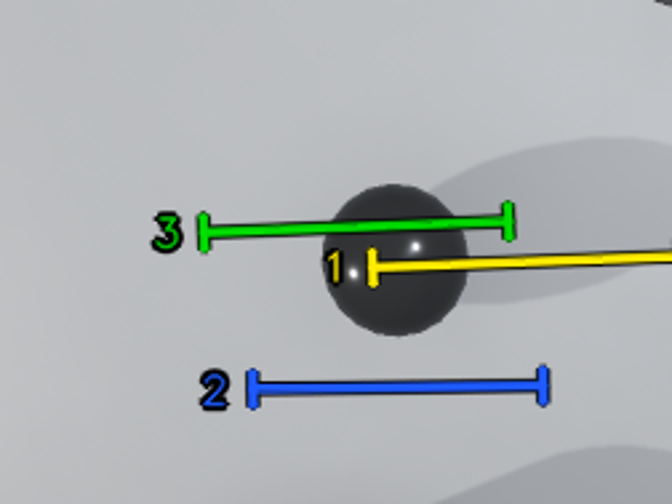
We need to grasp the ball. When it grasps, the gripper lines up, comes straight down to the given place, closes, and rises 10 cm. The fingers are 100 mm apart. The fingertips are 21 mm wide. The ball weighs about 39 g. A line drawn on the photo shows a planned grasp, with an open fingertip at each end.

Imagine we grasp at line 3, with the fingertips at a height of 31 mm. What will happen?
It's held firmly, and lifts cleanly.
